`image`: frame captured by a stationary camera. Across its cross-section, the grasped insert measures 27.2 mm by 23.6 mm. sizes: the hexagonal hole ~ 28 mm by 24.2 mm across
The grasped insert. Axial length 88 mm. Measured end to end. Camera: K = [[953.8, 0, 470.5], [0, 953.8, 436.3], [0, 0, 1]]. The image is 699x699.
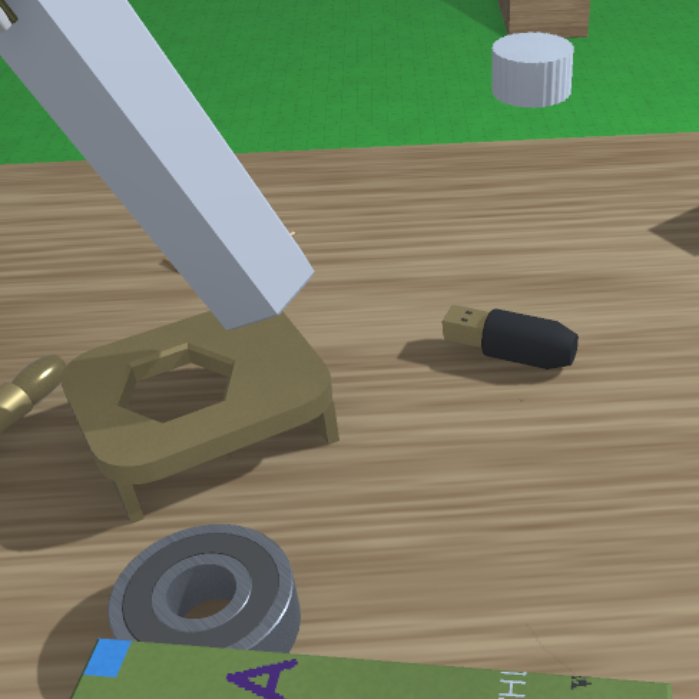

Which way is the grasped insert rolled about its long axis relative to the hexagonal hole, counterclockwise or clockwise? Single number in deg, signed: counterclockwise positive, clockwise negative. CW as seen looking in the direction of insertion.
22

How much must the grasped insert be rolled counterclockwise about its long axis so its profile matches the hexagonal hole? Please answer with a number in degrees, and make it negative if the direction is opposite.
-22

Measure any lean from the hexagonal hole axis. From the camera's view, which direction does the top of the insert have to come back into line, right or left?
Right

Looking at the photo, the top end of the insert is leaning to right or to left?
left

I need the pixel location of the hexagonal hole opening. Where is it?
(175, 381)

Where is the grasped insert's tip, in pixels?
(267, 291)

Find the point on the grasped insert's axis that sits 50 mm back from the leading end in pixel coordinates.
(124, 103)

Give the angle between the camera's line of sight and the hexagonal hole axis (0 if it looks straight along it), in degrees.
53 deg

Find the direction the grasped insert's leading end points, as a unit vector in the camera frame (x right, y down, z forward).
[0.42, 0.63, 0.65]

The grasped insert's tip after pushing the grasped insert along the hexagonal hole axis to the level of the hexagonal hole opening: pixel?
(279, 360)

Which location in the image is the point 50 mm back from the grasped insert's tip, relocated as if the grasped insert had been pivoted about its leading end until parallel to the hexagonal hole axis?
(226, 75)
